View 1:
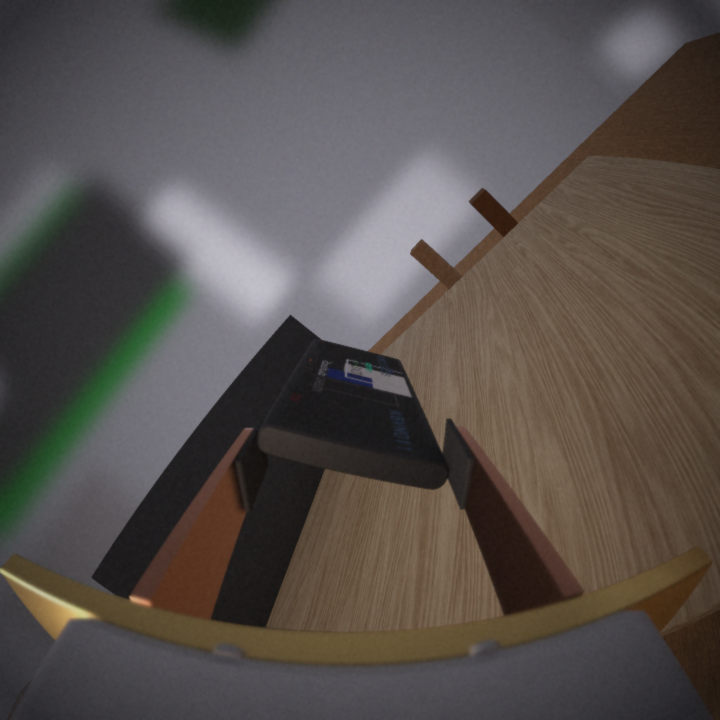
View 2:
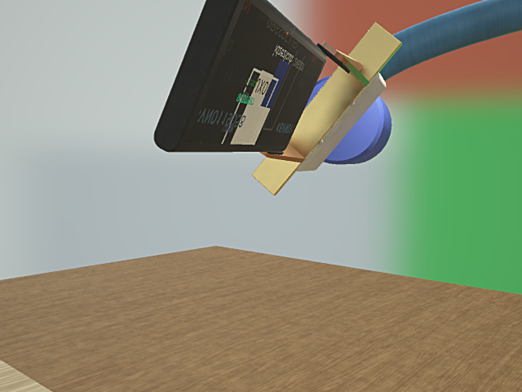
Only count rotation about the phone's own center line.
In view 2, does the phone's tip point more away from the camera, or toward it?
toward
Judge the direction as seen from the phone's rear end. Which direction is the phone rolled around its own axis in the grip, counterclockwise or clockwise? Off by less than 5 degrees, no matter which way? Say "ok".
clockwise
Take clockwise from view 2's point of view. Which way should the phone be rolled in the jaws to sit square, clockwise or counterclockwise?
clockwise
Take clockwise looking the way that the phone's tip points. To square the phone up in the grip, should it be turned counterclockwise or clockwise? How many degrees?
counterclockwise, 15 degrees
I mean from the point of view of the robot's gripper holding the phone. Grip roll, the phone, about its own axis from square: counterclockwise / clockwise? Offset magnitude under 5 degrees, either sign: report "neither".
clockwise
